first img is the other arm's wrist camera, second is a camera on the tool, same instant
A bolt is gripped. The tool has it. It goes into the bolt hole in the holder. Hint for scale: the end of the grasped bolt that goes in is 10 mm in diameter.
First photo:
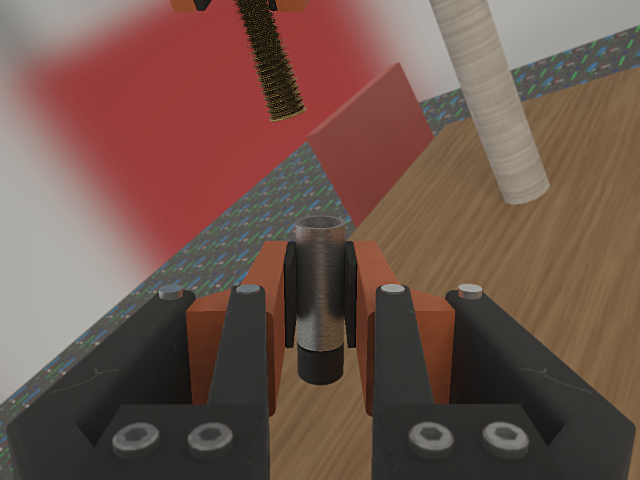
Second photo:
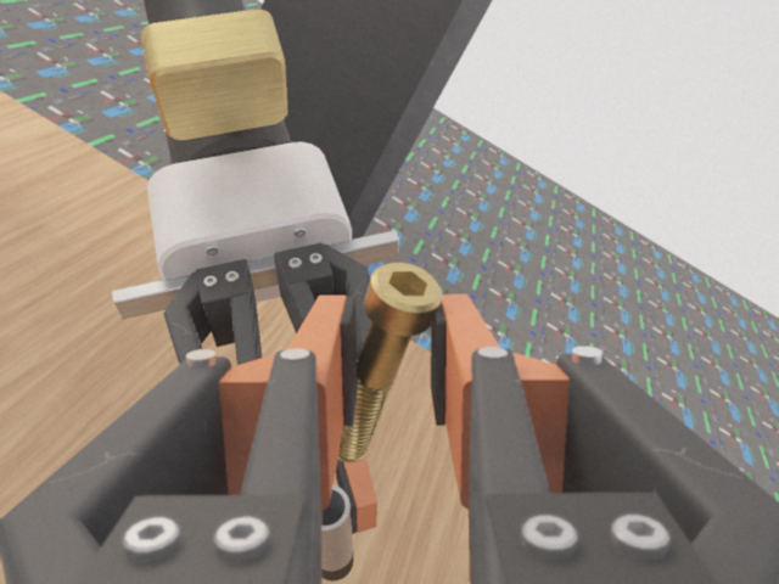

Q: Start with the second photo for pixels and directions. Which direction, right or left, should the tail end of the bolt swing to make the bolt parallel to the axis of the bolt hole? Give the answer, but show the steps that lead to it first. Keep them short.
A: Leading end at x=347, y=447
50 mm back along its center line: x=398, y=310
If it were straight, that would be at x=339, y=334
The difference has a component of 62.9 px right
At about 4.74 px/mm, that's 62.9 / 4.74 = 13.3 mm
Its tail end leans asin(13.3 / 50) = 15° that way, so its leading end points left
Answer: left

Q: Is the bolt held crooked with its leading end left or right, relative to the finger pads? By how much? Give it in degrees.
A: left, 16 deg

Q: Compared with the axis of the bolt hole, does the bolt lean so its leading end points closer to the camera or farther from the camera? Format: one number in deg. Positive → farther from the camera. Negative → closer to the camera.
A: -8

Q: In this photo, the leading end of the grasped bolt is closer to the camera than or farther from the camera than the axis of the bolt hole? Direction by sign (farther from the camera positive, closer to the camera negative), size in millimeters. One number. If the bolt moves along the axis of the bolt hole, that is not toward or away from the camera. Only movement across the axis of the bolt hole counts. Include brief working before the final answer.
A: The second photo: leading end at x=347, y=447, bolt hole at x=326, y=506
The first photo: leading end at x=288, y=115, bolt hole at x=320, y=222
Let g be the gap along the axis, d the offset away from the second photo's camera, and s the offset to the right in the second photo
s ≈ 7.6 mm
In the second photo it looks 13.6 mm out along the axis: 0.38 g + 0.92 d - 0.04 s = 13.6
In the first photo it looks 27.1 mm out along the axis: 0.96 g - 0.27 d + 0.04 s = 27.1
Solving: g = 28.8 mm, d = 3.2 mm
Answer: 3.2

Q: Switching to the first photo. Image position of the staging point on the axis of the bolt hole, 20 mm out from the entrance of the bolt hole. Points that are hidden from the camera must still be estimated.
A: x=320, y=148

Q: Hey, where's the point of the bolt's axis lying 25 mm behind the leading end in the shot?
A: x=256, y=13

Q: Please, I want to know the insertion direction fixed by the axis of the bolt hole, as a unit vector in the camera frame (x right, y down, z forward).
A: [0.00, 0.95, 0.31]

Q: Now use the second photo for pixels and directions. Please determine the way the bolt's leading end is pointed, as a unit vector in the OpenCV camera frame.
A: [-0.26, 0.74, 0.62]

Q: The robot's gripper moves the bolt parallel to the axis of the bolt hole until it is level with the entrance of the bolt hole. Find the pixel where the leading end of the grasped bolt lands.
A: x=350, y=493

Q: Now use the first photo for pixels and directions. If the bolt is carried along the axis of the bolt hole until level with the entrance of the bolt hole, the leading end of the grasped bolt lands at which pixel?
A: x=290, y=224

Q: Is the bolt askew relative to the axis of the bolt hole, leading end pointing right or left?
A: right
